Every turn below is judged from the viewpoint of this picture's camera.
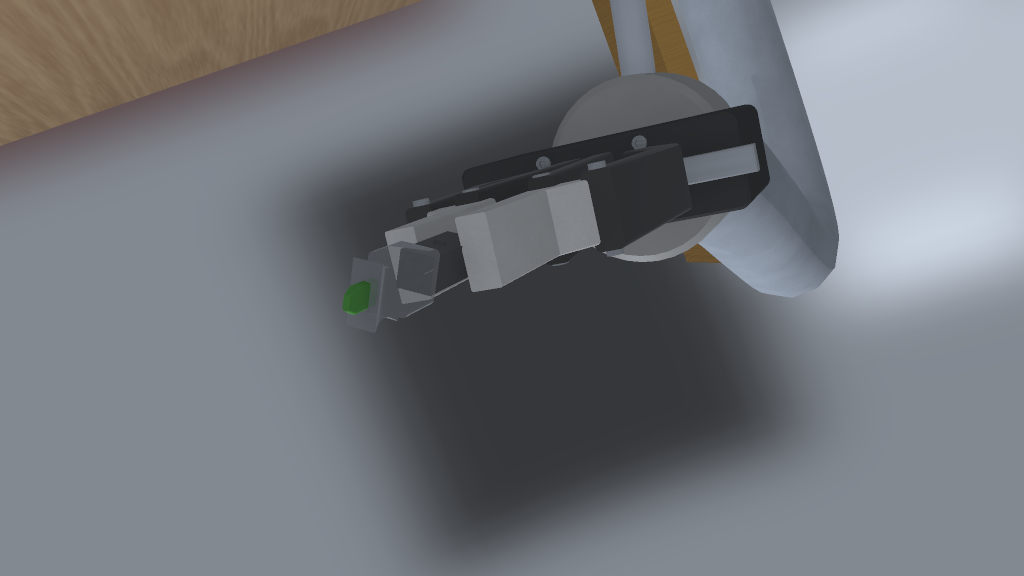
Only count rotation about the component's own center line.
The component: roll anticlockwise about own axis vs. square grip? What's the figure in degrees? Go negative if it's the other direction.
-23
